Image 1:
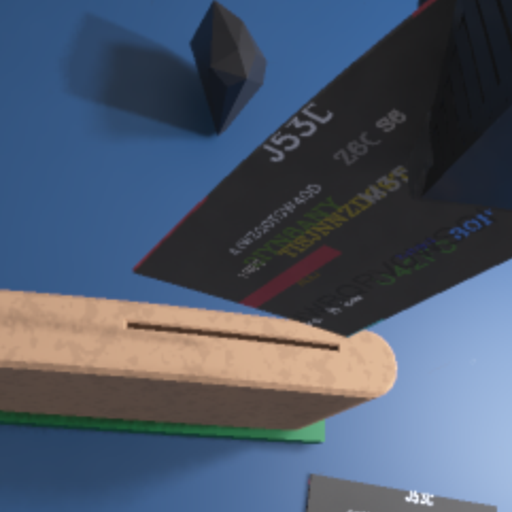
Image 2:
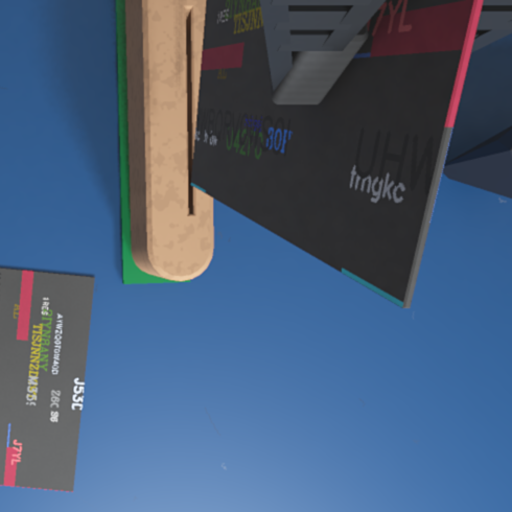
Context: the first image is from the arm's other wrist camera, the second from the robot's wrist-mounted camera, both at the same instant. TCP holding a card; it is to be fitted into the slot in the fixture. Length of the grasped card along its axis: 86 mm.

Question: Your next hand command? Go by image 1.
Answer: Tilt the card's back end 16° left and 5° down in the image, pivoting on its tip. Shift the card 4.8 mm right and 1.5 mm up in the image. Then push it straight in.
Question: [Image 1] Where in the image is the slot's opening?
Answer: (237, 335)
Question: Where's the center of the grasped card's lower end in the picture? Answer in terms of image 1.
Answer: (251, 306)
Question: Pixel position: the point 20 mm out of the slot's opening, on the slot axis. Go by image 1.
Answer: (266, 307)
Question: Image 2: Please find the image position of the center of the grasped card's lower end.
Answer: (202, 66)
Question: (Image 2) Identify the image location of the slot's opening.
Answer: (190, 112)
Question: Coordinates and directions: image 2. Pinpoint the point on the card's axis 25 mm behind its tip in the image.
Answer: (240, 63)
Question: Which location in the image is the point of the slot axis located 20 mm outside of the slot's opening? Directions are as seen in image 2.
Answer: (205, 92)
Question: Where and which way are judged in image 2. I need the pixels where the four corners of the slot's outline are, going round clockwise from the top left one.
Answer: (186, 11), (191, 11), (194, 210), (188, 210)
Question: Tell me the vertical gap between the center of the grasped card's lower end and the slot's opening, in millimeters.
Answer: 23.7
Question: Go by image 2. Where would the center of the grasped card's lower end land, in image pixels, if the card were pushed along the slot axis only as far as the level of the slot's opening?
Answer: (184, 94)
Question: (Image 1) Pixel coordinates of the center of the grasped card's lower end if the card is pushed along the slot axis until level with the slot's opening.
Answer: (219, 339)
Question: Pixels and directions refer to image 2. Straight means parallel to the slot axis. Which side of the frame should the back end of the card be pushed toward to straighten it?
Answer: Left
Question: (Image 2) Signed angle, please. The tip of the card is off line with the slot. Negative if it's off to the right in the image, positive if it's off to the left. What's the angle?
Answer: 6°
